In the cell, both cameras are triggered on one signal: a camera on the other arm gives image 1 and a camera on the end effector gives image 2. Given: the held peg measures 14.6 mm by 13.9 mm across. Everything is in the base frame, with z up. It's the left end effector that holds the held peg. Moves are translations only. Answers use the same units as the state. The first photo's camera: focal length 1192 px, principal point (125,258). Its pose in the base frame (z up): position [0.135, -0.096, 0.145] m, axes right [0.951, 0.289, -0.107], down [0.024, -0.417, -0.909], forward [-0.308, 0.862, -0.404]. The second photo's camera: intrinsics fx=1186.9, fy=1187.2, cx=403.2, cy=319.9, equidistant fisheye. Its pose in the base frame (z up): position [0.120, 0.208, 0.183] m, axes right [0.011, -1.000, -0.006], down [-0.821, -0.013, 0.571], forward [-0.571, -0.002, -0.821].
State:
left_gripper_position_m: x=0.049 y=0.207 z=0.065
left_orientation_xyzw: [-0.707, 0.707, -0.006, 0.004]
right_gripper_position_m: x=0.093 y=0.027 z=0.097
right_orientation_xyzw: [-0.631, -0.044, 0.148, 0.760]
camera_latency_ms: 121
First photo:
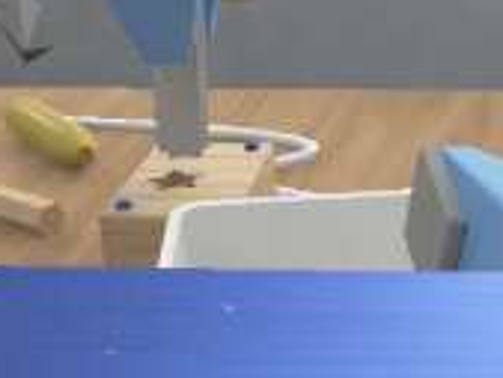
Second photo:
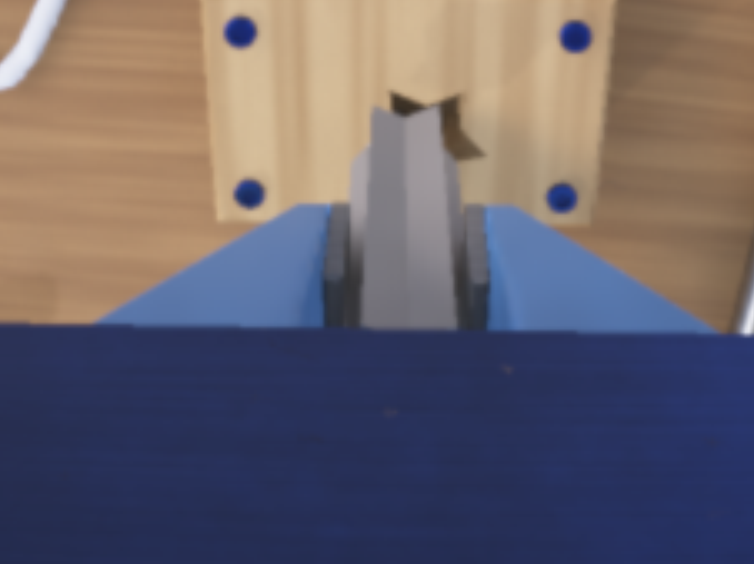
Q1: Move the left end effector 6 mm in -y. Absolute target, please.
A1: x=0.049 y=0.201 z=0.065
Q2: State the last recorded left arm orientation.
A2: [-0.707, 0.707, -0.006, 0.004]
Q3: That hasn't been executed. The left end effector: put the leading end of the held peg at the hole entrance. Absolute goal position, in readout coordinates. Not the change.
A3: x=0.047 y=0.204 z=0.058
